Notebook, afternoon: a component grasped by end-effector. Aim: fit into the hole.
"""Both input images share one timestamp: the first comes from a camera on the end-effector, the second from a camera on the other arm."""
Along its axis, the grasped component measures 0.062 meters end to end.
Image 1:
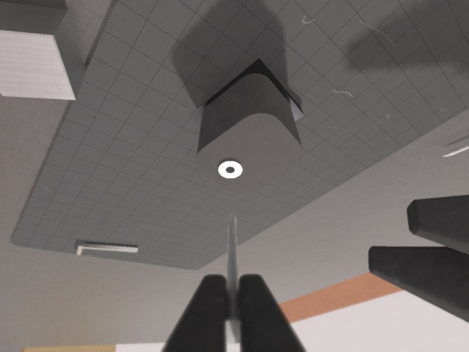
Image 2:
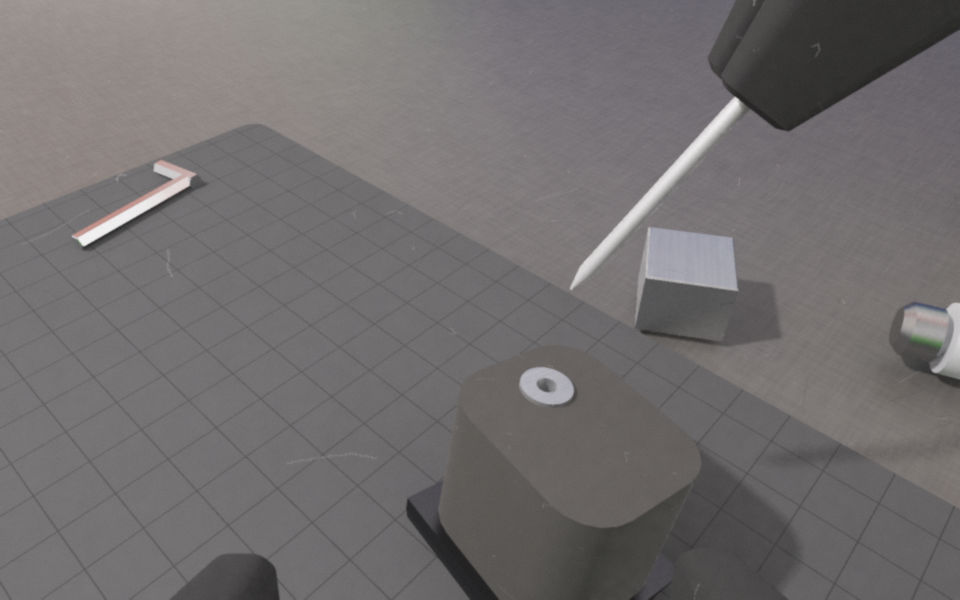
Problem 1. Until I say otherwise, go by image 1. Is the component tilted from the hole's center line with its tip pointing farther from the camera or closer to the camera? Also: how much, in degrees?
Farther, 25°
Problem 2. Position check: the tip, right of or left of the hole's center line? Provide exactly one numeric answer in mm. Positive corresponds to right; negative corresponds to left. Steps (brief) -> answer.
Tip at (232, 212), hole at (230, 170)
Gap along the axis ≈ 27.3 mm
Pushed straight in, it lands at (231, 170)
Its miss has a component of 1.6 px right
Scale that way ≈ 1.91 px/mm
Offset = 1.6 / 1.91 = 0.8 mm
=> +0.8
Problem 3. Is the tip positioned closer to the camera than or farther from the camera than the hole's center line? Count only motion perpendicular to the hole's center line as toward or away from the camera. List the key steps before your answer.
Image 1: tip at (232, 212), hole at (230, 170)
Image 2: tip at (570, 289), hole at (547, 385)
Let g be the gap along the axis, d the offset away from image 1's camera, and s the offset to the right in image 1
s ≈ 0.8 mm
In image 1 it looks 19.4 mm out along the axis: 0.69 g + 0.72 d = 19.4
In image 2 it looks -0.4 mm across the axis (right is positive): -0.98 d + 0.2 s = -0.4
Solving: g = 27.5 mm, d = 0.6 mm
=> Farther
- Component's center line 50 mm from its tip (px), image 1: (232, 295)
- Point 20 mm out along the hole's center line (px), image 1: (230, 199)
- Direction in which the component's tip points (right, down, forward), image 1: [-0.01, -0.34, 0.94]
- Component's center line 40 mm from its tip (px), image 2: (710, 137)
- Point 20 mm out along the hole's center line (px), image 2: (566, 315)
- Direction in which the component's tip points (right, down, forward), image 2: [-0.56, 0.67, 0.49]
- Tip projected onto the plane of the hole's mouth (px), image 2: (544, 387)
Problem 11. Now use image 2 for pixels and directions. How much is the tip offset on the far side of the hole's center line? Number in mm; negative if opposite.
-0.9
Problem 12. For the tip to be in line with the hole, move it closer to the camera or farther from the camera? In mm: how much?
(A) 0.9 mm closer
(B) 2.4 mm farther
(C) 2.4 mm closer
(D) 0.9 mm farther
D
